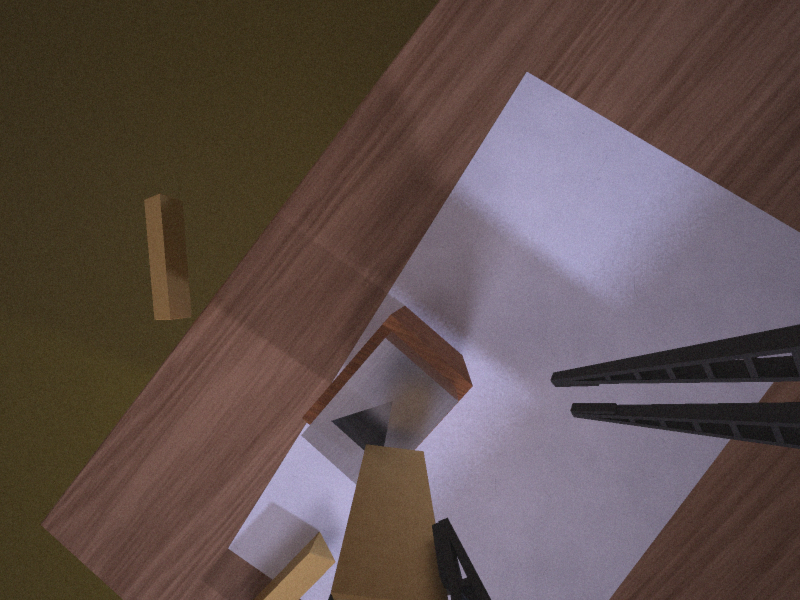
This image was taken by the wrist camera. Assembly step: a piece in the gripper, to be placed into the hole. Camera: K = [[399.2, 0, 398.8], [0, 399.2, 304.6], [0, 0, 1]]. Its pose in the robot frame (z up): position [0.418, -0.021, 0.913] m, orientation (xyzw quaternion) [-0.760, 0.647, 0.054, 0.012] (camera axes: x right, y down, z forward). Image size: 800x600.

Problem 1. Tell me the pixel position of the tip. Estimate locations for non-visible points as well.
(392, 463)
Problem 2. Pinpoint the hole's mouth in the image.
(367, 429)
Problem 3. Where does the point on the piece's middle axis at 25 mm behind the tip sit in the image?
(391, 489)
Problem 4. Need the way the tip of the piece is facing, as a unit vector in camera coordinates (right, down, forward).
[0.00, 0.00, 1.00]
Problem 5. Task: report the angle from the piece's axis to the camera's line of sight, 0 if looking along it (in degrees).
22
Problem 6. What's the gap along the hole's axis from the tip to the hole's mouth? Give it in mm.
11.0 mm
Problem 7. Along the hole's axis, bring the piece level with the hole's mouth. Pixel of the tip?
(395, 453)
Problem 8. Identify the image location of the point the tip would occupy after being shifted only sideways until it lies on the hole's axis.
(363, 437)
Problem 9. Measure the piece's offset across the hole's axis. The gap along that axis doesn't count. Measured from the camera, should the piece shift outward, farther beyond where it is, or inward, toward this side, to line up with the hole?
Inward
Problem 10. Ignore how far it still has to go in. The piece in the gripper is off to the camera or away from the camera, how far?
Away from the camera, 6.3 mm.
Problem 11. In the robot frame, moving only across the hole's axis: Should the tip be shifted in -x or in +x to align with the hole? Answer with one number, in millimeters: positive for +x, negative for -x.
9.2
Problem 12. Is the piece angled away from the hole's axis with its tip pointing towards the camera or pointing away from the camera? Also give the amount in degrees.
5° away
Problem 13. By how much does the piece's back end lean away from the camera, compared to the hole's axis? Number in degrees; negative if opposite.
-5
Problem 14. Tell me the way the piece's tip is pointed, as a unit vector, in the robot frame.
[-0.07, 0.09, -0.99]
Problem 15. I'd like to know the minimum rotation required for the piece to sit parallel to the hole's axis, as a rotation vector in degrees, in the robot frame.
[-5, -4, 0]
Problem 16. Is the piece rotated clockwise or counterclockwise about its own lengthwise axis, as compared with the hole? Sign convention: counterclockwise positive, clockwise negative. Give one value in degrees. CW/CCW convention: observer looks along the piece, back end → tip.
-26
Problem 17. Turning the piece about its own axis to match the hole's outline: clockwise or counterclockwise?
Counterclockwise
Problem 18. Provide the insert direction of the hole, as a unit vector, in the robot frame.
[0.00, 0.00, -1.00]
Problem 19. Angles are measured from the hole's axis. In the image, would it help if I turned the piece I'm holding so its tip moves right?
Yes
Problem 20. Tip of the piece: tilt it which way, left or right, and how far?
4° to the right
